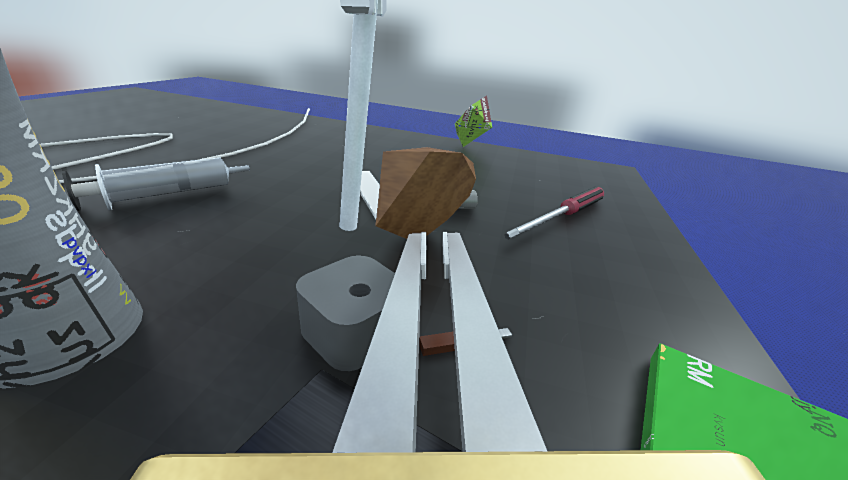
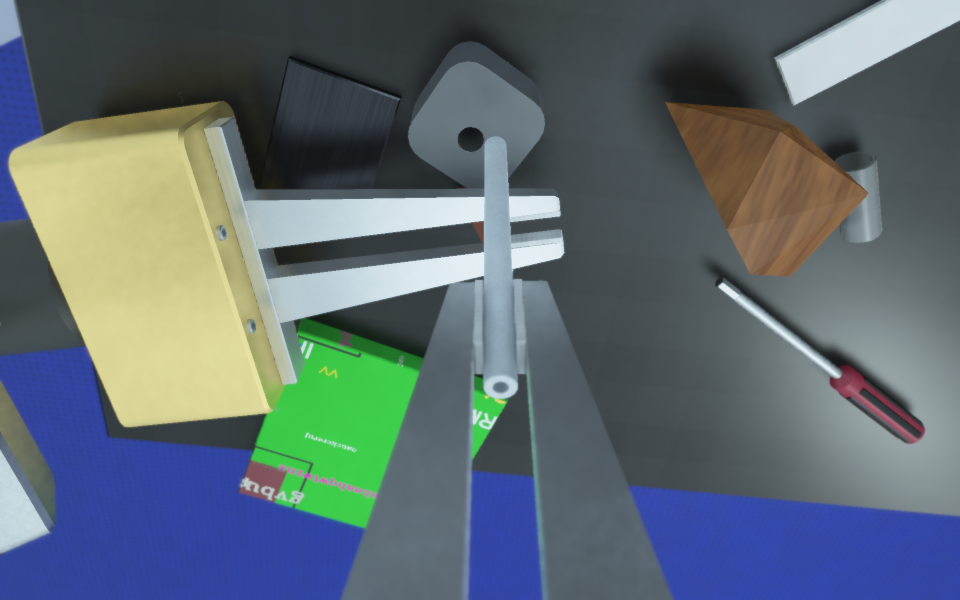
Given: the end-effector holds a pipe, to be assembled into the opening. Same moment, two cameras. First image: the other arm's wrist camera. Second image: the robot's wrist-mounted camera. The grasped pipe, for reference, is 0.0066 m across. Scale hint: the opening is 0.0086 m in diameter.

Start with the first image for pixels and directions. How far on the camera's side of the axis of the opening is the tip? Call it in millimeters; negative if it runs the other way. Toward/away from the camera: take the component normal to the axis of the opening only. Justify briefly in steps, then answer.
The first image: tip at (348, 226), opening at (360, 289)
The second image: tip at (495, 146), opening at (470, 139)
Let g be the gap along the axis, d the offset away from the first image's camera, and s the offset to the right in the first image
s ≈ -4.3 mm
In the first image it looks 24.3 mm out along the axis: 0.79 g + 0.61 d + 0.01 s = 24.3
In the second image it looks 7.4 mm across the axis (right is positive): 0.93 d + 0.37 s = 7.4
Solving: g = 23.3 mm, d = 9.7 mm
Answer: -9.7
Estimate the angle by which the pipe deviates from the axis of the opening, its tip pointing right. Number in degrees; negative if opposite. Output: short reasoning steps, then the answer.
Tip at (348, 226)
50 mm back along its center line: (359, 89)
If it were straight, that would be at (345, 87)
The difference has a component of 13.5 px right
At about 3.23 px/mm, that's 13.5 / 3.23 = 4.2 mm
Its tail end leans asin(4.2 / 50) = 5° that way, so its tip points left
Answer: -5
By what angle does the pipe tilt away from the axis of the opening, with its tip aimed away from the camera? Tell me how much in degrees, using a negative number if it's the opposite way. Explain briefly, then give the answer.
If it were straight, the pipe would be seen about 62° from end-on
It's seen about 60° from end-on
Its tail end leans 62 - 60 = 2° toward the camera, so its tip points away from the camera
Answer: 2
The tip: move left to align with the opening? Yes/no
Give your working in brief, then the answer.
Tip at (348, 226), opening at (360, 289)
Gap along the axis ≈ 23.3 mm
Pushed straight in, it lands at (349, 275)
Its miss has a component of 10.8 px left
Scale that way ≈ 2.5 px/mm
Offset = 10.8 / 2.5 = 4.3 mm
Answer: No
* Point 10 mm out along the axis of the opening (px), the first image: (360, 268)
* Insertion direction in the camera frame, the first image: [-0.09, 0.86, 0.50]
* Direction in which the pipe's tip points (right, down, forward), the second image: [0.01, -0.63, 0.78]
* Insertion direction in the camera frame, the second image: [0.01, -0.55, 0.83]
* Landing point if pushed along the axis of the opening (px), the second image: (494, 118)
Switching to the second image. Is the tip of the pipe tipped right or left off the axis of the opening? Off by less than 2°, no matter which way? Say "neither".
neither
